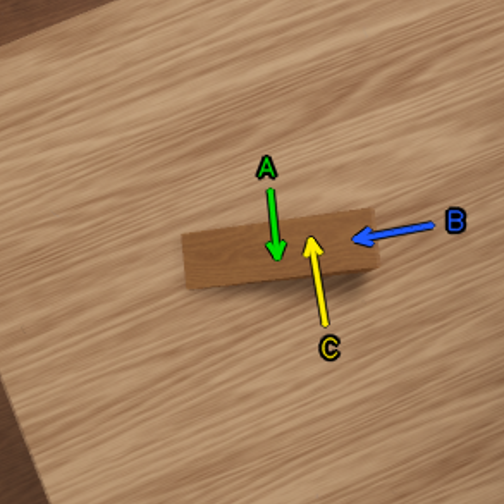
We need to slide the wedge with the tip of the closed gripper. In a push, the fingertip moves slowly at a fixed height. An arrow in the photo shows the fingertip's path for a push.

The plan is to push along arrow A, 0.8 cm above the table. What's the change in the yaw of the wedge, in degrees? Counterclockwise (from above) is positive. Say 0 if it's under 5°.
34
